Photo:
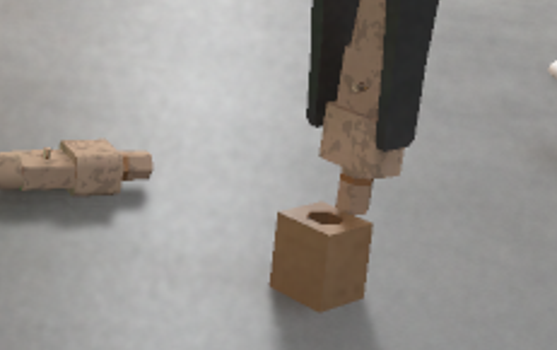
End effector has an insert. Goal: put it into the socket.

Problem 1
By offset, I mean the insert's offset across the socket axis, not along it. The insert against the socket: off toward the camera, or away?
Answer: away
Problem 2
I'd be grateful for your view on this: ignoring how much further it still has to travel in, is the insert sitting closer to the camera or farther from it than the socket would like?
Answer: farther
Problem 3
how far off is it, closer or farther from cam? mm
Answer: farther, 5.6 mm
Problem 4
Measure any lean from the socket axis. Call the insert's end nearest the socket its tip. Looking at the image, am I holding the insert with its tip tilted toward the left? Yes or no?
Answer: Yes
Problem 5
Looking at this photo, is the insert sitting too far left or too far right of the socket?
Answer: It's sitting too far right.
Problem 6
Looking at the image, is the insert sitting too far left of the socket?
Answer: No
